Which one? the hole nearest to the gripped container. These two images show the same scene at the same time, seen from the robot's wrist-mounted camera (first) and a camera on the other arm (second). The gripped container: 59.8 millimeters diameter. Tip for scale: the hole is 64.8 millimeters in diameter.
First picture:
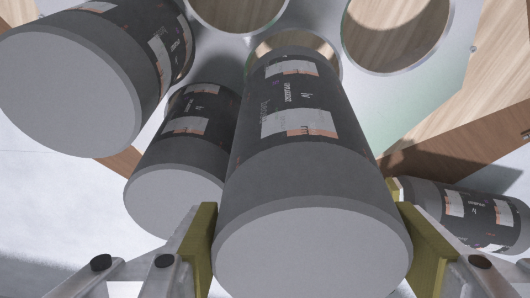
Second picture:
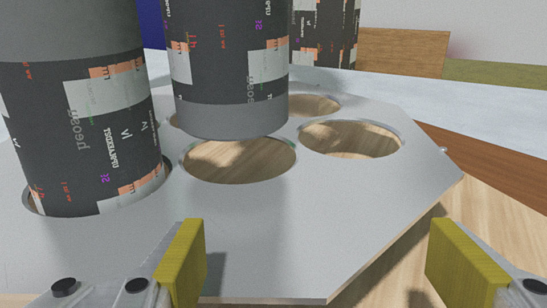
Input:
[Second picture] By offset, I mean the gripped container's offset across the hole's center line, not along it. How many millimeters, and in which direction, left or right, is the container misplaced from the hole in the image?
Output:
2.1 mm, left
